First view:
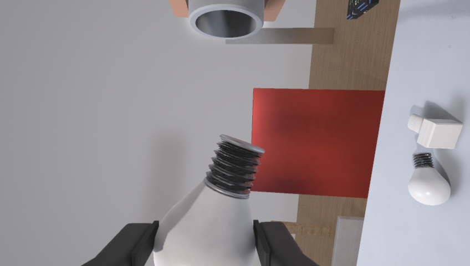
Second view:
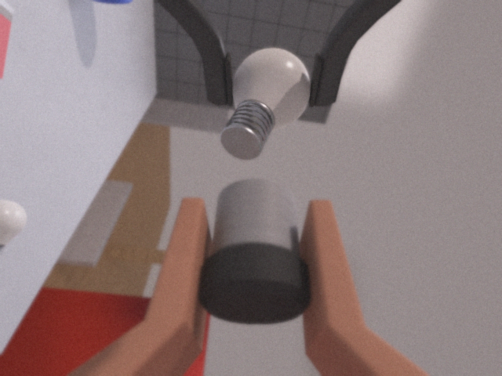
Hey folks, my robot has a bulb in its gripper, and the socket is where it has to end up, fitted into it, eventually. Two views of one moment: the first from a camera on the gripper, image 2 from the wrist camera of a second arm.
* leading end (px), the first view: (242, 141)
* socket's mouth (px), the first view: (226, 25)
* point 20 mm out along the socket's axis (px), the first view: (224, 110)
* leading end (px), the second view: (239, 144)
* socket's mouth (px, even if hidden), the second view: (256, 202)
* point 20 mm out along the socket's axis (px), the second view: (257, 142)
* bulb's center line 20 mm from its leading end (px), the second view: (261, 107)
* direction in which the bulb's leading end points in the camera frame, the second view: [-0.35, 0.72, -0.60]
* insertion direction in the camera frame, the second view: [-0.03, 0.78, -0.63]
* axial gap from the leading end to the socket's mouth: 0.0281 m
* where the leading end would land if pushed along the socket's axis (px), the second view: (234, 222)
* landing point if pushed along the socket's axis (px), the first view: (244, 40)
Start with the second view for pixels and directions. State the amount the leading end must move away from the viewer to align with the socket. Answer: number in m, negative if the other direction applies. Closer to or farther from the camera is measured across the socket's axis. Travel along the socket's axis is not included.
-0.0088
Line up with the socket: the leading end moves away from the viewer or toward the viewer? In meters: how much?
0.0088 m toward
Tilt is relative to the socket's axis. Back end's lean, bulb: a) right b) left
a
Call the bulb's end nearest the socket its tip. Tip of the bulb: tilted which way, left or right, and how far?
18.9° to the left
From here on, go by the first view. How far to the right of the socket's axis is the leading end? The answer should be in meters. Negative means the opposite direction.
+0.0048
